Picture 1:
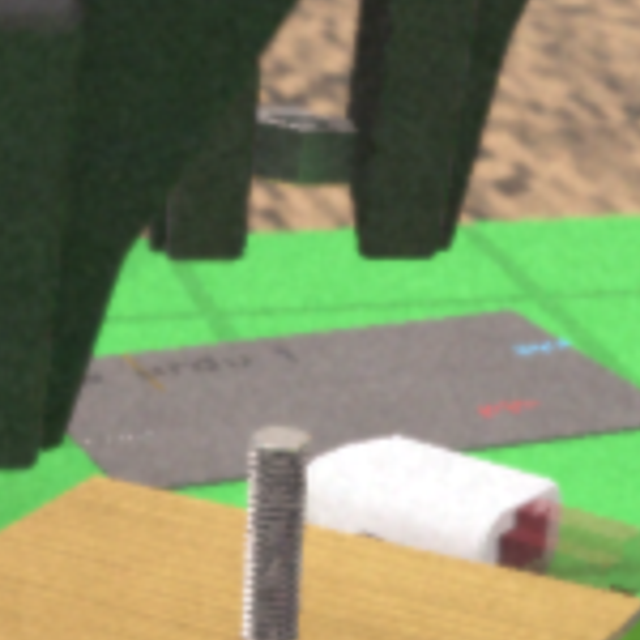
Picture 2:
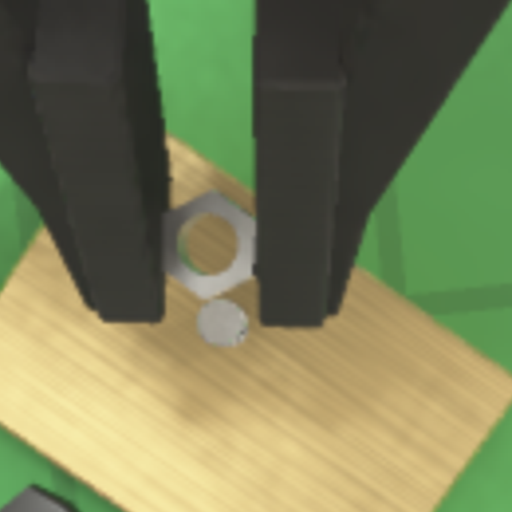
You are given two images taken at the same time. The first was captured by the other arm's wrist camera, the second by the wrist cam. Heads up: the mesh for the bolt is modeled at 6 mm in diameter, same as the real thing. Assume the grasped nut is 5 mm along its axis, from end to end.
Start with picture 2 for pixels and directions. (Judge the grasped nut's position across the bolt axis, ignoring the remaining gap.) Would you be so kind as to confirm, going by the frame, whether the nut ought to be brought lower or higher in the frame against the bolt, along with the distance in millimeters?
Lower, 7.4 mm

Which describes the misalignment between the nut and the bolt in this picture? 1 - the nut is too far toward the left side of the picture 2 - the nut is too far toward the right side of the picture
2

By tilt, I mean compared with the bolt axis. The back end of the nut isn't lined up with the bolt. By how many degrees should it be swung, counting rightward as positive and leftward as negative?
+7°

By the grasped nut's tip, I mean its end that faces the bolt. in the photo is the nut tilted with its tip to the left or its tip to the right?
right

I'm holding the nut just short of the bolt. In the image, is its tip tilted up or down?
Up

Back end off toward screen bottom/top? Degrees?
Toward screen bottom, 4°
